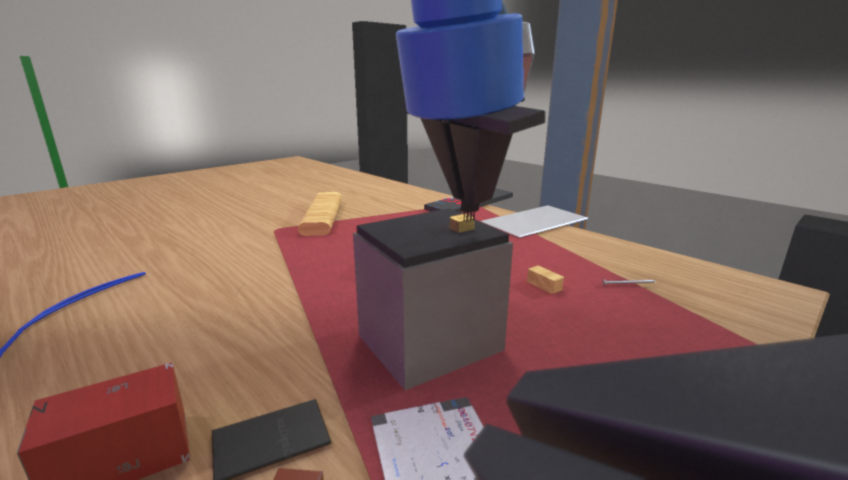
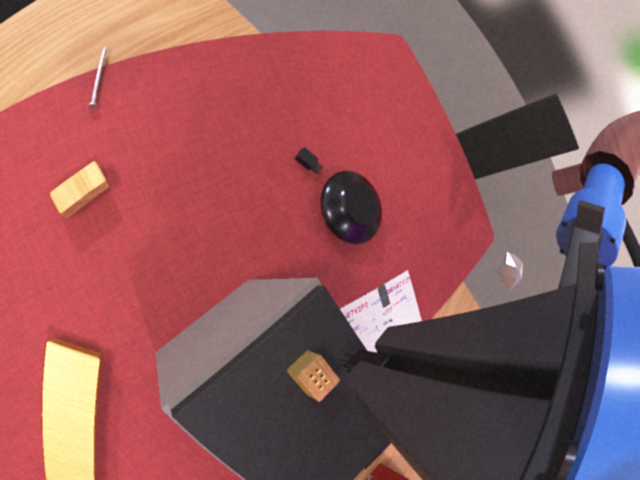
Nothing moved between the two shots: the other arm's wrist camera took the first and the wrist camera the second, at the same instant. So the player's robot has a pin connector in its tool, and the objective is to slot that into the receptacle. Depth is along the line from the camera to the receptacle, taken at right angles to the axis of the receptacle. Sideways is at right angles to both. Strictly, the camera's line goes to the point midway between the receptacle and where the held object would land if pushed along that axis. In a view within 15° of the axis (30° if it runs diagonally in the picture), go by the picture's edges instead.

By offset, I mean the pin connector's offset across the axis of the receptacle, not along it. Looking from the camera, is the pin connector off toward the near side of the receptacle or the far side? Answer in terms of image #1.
Near side
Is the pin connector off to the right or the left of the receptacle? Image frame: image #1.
It's off to the right.
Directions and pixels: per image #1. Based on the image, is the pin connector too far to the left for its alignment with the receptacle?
No
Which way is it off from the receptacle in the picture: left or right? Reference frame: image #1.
Right
